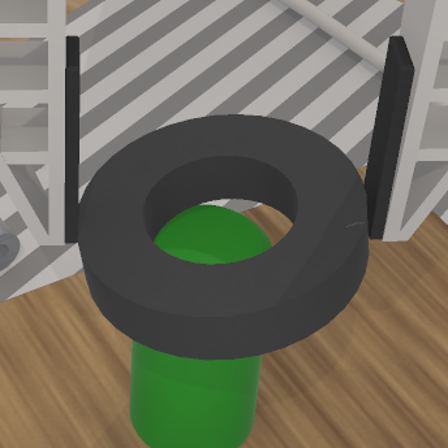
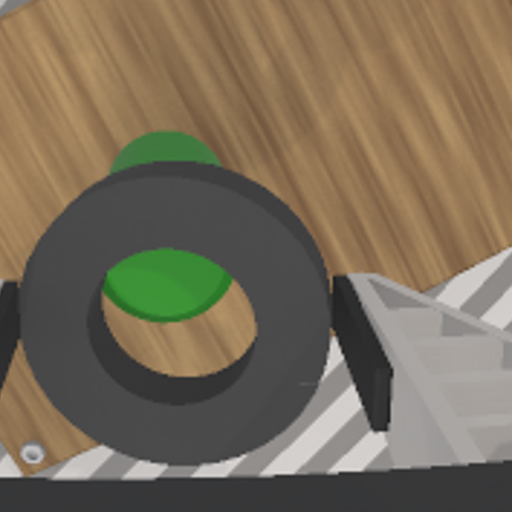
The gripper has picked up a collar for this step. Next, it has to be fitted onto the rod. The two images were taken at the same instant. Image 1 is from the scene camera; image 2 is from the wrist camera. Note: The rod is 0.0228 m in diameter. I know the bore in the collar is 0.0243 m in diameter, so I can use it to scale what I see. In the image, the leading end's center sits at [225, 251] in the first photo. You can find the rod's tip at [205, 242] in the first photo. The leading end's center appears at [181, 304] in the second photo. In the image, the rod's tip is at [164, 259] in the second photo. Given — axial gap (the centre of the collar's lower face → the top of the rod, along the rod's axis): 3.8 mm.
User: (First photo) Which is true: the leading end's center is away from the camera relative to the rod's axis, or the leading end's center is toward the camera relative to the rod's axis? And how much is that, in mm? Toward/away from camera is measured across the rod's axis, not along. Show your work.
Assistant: The first photo: leading end at [225, 251], rod at [205, 242]
The second photo: leading end at [181, 304], rod at [164, 259]
Let g be the gap along the axis, d the offset away from the first photo's camera, and s the offset to the right in the first photo
s ≈ 3.4 mm
In the first photo it looks -1.1 mm out along the axis: 0.73 g + 0.69 d - 0.01 s = -1.1
In the second photo it looks 6.8 mm out along the axis: 0.32 g - 0.94 d + 0.1 s = 6.8
Solving: g = 3.8 mm, d = -5.6 mm
Final answer: 5.6 mm toward
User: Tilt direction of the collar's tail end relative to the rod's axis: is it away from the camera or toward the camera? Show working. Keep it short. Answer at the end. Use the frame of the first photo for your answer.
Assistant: Leading end at [225, 251]
10 mm back along its center line: [219, 205]
If it were straight, that would be at [230, 204]
The difference has a component of 1.5 px toward the camera
At about 4.3 px/mm, that's 1.5 / 4.3 = 0.3 mm
Its tail end leans asin(0.3 / 10) = 2° that way, so its leading end points away from the camera
Final answer: toward
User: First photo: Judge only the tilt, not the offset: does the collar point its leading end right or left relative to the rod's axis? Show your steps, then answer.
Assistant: Leading end at [225, 251]
10 mm back along its center line: [219, 205]
If it were straight, that would be at [230, 204]
The difference has a component of 10.3 px left
At about 6.48 px/mm, that's 10.3 / 6.48 = 1.6 mm
Its tail end leans asin(1.6 / 10) = 9° that way, so its leading end points right
Final answer: right
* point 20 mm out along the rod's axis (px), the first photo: [213, 148]
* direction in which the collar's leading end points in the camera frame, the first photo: [0.12, 0.78, 0.61]
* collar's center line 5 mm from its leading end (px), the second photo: [175, 317]
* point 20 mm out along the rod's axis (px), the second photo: [162, 306]
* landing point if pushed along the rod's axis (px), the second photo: [181, 295]
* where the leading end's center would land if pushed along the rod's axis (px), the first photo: [224, 268]
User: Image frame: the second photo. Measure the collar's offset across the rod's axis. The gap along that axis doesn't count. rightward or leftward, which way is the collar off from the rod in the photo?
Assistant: rightward
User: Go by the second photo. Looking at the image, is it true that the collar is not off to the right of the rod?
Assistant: No
